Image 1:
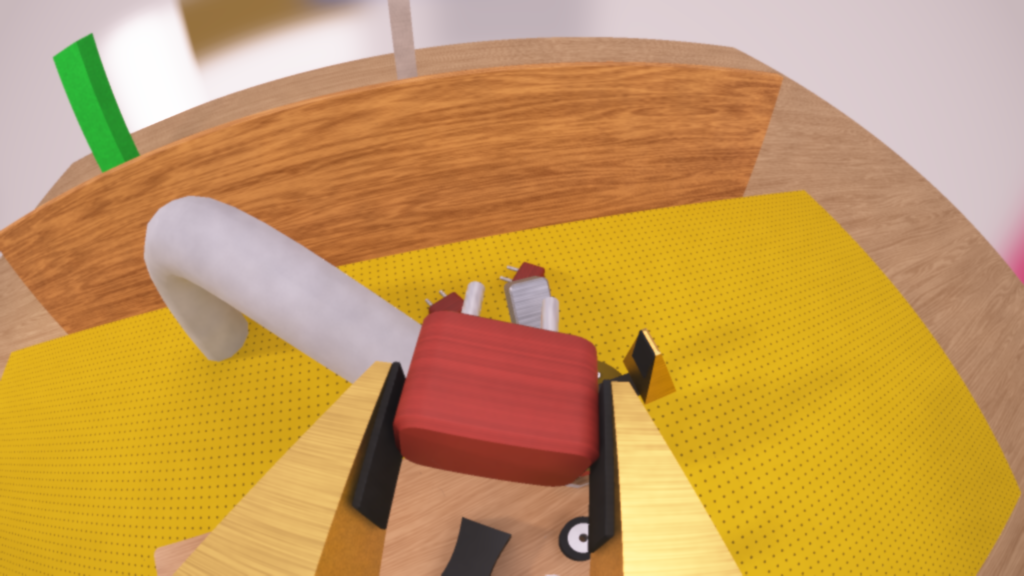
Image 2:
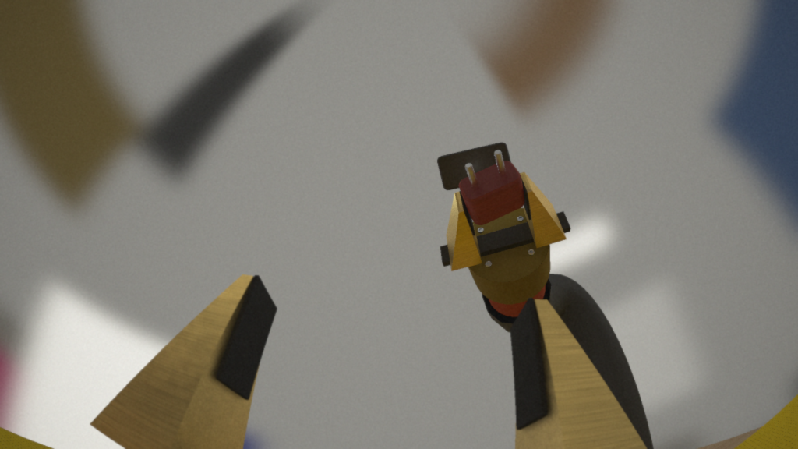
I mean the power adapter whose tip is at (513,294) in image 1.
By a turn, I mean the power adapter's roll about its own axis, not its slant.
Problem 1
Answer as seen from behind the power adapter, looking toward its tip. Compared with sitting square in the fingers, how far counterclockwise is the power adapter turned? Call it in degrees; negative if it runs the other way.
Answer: -11
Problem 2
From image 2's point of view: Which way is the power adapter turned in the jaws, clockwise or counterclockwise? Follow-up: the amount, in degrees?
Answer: 11 degrees counterclockwise
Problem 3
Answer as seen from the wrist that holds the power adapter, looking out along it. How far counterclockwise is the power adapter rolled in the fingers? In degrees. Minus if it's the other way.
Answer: -11
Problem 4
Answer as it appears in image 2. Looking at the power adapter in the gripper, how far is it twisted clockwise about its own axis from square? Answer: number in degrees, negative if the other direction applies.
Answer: -11
